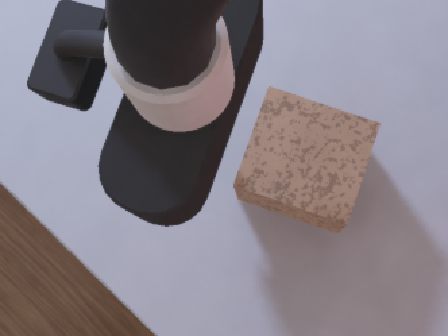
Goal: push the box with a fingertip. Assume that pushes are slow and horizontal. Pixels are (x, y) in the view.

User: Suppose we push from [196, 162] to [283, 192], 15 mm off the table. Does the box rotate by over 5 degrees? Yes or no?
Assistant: Yes

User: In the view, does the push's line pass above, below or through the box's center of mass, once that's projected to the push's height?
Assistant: Below it

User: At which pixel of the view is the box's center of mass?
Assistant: [305, 163]

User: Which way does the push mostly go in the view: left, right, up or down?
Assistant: right
